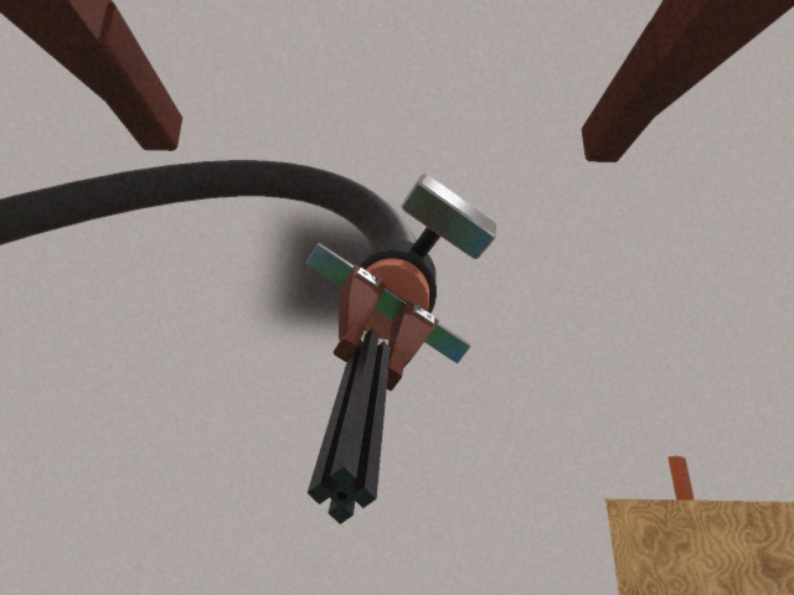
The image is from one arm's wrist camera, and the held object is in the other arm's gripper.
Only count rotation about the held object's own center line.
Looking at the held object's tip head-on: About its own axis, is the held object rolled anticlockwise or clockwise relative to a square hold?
Clockwise
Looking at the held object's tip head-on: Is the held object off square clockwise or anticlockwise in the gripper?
Clockwise
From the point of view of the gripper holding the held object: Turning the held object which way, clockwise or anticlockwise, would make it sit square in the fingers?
Clockwise
